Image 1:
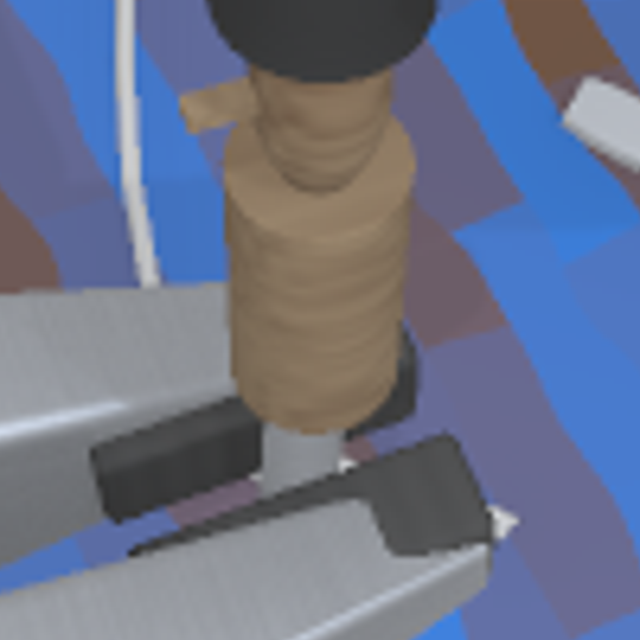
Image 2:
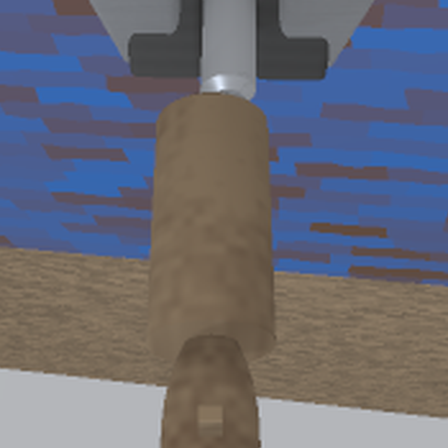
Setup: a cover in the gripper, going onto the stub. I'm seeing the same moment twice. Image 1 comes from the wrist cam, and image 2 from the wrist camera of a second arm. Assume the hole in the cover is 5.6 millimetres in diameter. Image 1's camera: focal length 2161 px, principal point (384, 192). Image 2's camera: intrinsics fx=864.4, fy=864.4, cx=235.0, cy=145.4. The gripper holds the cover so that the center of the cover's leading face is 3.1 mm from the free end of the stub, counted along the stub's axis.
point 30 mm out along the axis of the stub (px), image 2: (220, 427)
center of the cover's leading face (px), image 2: (212, 123)
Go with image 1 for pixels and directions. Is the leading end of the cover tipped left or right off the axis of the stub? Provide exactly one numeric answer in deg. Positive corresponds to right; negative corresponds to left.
3
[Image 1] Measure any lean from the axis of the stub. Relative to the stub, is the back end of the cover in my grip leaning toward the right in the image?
No
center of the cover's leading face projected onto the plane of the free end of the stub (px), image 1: (311, 387)
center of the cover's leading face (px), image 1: (314, 362)
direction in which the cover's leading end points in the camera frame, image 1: [-0.04, 0.57, 0.82]
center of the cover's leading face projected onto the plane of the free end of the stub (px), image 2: (213, 95)
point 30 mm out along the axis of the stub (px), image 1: (347, 73)
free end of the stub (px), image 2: (227, 99)
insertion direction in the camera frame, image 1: [-0.09, 0.57, 0.82]
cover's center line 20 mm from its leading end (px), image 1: (318, 172)
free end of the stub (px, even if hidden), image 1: (311, 367)
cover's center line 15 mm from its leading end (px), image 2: (211, 274)
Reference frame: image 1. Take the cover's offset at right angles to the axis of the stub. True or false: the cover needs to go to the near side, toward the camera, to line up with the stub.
False
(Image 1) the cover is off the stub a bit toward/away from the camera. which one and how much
toward, 1.5 mm
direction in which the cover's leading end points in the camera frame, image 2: [-0.01, -0.84, 0.55]
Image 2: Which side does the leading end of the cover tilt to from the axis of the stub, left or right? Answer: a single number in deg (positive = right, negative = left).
-1
